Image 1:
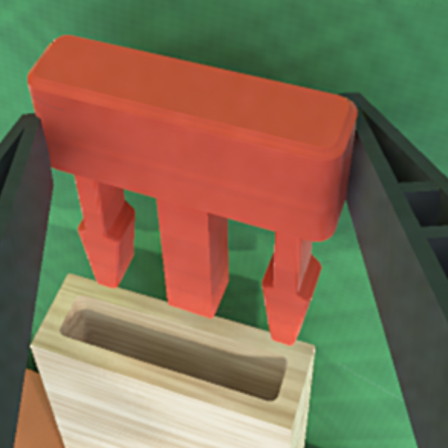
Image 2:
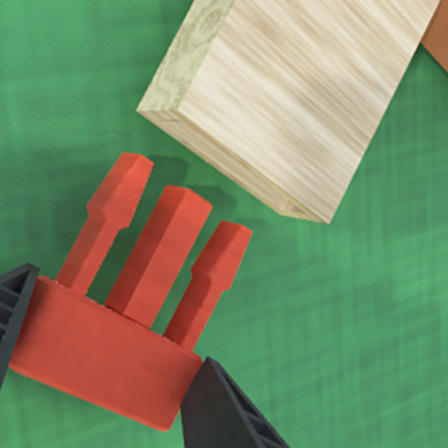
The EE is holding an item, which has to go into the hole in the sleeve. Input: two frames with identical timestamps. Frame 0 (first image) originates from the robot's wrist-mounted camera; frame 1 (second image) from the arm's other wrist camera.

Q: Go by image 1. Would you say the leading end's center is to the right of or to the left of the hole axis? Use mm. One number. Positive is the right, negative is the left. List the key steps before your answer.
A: Leading end at [199, 294], hole at [171, 345]
Gap along the axis ≈ 7.8 mm
Pushed straight in, it lands at [200, 320]
Its miss has a component of 31.9 px to the right
Scale that way ≈ 6.31 px/mm
Offset = 31.9 / 6.31 = 5.1 mm
Final answer: 5.1
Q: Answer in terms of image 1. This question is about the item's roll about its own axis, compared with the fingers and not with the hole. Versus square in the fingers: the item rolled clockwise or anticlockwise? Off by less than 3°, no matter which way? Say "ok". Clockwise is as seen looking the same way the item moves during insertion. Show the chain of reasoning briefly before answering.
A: Across its leading end, its midline runs from [105, 264] to [300, 325]
Square in the fingers, that would run from [95, 299] to [303, 288]
So it's rolled about 24° clockwise
Final answer: Clockwise
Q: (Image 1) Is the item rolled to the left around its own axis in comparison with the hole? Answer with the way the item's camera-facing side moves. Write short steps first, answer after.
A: Across its leading end, its midline runs from [105, 264] to [300, 325]
Matched to the hole, that would run from [104, 266] to [301, 323]
So it's rolled about 2° to the left
Final answer: Yes
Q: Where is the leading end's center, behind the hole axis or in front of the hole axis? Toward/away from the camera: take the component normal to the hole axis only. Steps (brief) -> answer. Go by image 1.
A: Image 1: leading end at [199, 294], hole at [171, 345]
Image 2: leading end at [189, 194], hole at [235, 169]
Let g be the gap along the axis, d the offset away from image 1's camera, and s the offset to the right in image 1
s ≈ 5.1 mm
In image 1 it looks 7.1 mm out along the axis: 0.49 g + 0.87 d - 0.03 s = 7.1
In image 2 it looks 8.3 mm out along the axis: 0.97 g + 0.25 d - 0.05 s = 8.3
Solving: g = 7.8 mm, d = 3.9 mm
Final answer: Behind
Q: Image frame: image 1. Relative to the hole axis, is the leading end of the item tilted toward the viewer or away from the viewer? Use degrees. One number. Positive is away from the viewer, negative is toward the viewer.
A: 0
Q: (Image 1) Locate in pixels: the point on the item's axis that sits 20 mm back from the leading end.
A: [193, 213]
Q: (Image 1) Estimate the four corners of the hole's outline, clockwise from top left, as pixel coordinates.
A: [77, 293], [290, 357], [276, 404], [56, 334]
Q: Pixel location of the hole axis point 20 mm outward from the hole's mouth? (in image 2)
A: [188, 260]
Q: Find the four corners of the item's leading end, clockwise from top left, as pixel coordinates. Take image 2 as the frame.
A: [121, 152], [141, 154], [253, 232], [230, 227]
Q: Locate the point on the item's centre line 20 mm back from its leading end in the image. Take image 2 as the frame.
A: [143, 283]
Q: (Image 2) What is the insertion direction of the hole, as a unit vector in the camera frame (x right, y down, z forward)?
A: [0.46, -0.88, 0.08]
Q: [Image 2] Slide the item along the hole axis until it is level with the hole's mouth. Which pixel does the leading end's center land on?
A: [207, 159]
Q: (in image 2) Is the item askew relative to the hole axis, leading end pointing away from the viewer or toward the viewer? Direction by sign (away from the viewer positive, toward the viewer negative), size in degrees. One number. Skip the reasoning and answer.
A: 0
